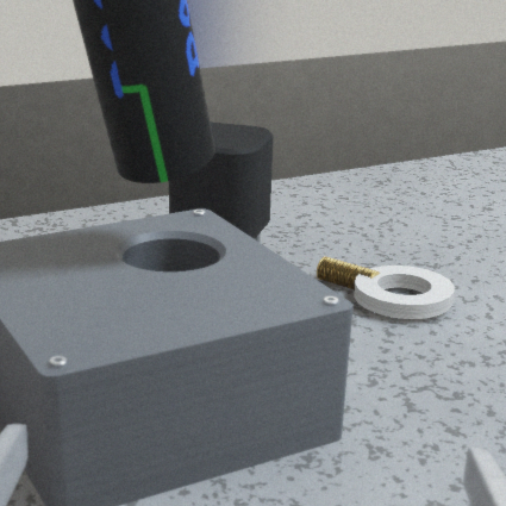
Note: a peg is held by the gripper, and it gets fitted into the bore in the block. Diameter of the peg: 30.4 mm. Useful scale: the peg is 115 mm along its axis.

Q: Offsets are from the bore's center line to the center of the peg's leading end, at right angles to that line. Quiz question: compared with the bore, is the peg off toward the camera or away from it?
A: Away from it
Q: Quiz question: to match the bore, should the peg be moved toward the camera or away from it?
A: Toward it
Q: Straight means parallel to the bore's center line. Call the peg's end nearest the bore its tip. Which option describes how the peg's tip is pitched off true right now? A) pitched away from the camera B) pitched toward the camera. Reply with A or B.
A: A
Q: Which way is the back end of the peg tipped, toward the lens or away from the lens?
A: Toward the lens
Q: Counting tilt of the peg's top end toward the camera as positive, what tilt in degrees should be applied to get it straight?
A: -10.2°
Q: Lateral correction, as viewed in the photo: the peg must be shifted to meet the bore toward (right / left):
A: Right
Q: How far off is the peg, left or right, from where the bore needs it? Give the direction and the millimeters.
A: 1.3 mm left
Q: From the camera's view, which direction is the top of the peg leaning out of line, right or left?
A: Left
